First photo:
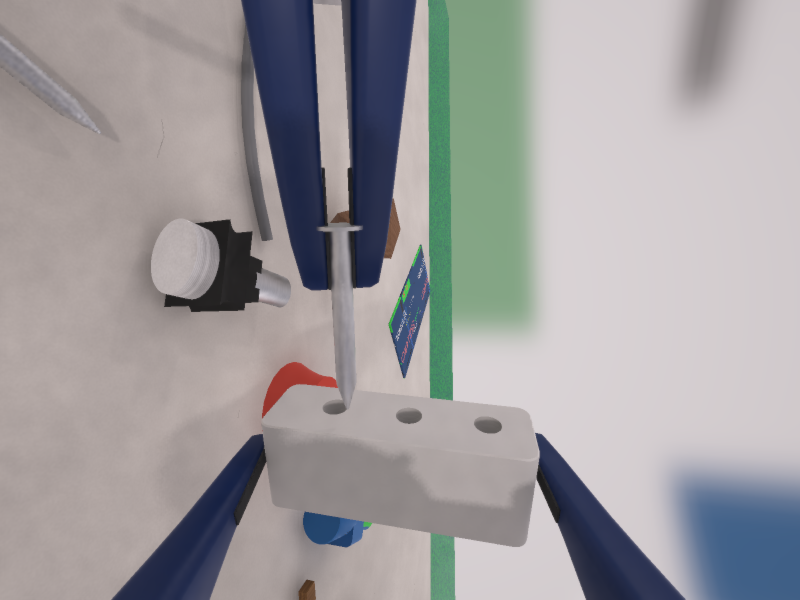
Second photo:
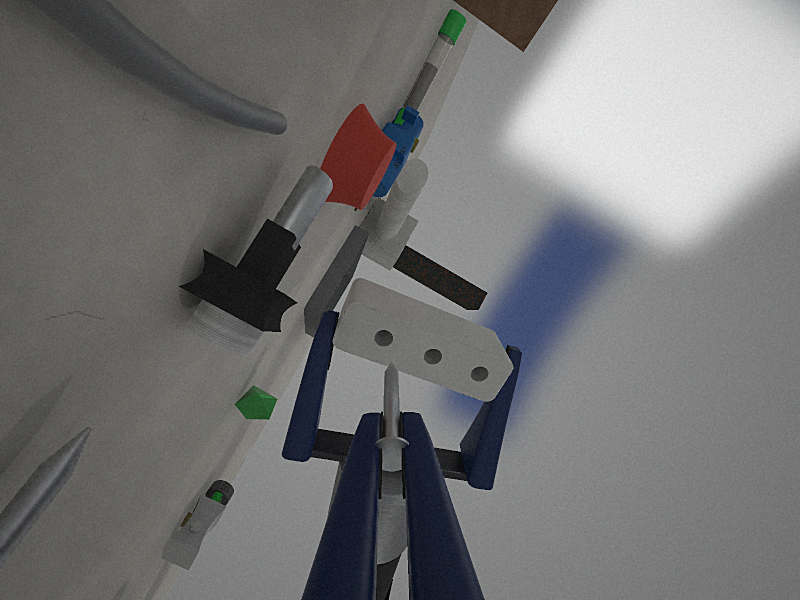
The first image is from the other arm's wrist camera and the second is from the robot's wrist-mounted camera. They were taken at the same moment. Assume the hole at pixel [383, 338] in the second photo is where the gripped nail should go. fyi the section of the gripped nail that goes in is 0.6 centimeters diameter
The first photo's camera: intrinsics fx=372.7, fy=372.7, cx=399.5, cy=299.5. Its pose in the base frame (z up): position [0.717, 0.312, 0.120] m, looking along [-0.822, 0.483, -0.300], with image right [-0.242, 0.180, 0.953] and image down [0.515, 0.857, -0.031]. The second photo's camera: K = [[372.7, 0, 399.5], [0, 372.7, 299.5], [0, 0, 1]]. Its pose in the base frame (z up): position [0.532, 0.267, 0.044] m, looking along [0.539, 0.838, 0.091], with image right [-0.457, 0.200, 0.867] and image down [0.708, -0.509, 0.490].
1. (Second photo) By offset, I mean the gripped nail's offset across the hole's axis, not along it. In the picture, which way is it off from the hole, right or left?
right

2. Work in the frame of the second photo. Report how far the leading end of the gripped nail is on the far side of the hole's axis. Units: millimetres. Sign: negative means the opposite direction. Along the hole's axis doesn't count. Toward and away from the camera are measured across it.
10

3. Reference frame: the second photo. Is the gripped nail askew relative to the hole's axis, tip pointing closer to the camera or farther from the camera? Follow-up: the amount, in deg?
2° farther
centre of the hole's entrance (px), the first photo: (335,406)
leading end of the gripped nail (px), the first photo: (347,408)
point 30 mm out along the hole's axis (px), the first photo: (330,322)
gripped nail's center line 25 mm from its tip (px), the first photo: (344,332)
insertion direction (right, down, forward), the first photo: [-0.01, 0.95, 0.32]
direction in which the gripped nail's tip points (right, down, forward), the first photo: [0.00, 0.96, 0.29]
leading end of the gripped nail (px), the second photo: (391,362)
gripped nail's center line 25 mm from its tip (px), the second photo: (391,396)
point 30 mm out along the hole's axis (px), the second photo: (382,376)
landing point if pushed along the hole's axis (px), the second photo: (391,356)
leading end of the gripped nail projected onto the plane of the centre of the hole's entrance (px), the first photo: (348,423)

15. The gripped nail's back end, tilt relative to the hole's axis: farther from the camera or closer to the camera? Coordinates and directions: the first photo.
farther

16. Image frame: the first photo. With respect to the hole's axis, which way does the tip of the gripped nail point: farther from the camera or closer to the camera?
closer
